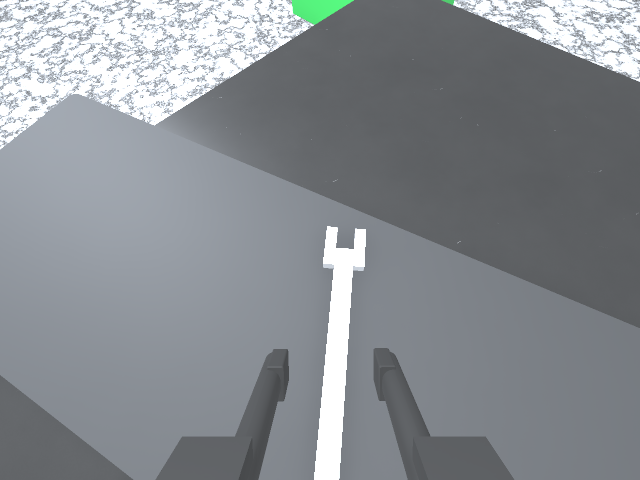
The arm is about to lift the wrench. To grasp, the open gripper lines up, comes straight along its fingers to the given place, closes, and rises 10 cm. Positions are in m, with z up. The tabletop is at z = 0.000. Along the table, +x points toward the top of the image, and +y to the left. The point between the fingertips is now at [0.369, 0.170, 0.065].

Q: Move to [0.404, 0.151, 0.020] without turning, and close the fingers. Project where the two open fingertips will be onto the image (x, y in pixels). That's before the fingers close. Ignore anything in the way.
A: [329, 315] and [391, 314]

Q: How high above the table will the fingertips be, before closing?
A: 0.020 m

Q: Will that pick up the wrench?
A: No
